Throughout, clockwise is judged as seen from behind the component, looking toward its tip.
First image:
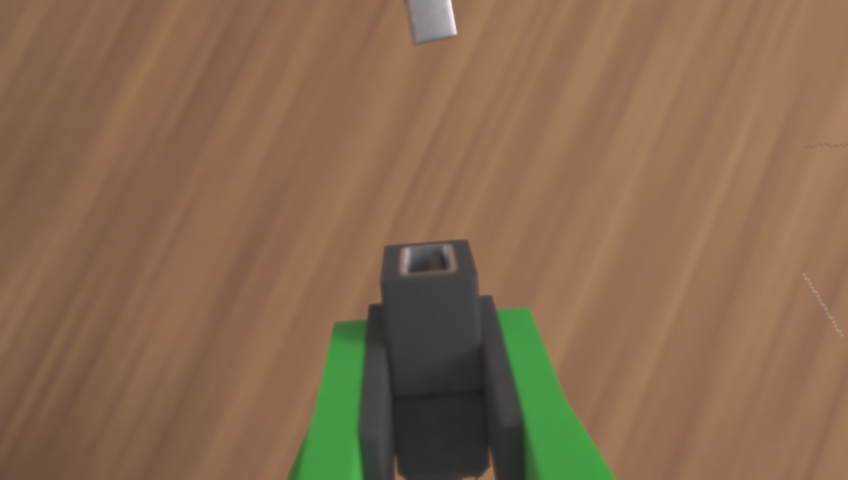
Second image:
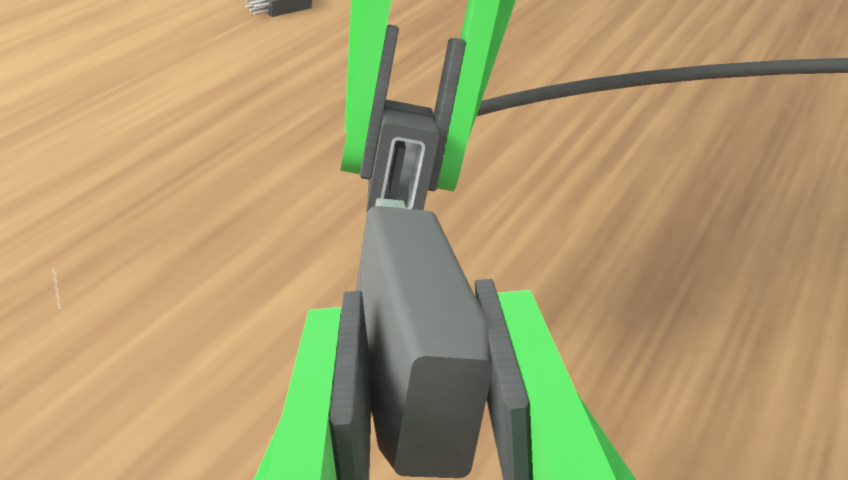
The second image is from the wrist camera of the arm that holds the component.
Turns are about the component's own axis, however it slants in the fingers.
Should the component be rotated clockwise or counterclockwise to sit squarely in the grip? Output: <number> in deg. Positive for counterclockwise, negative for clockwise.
14
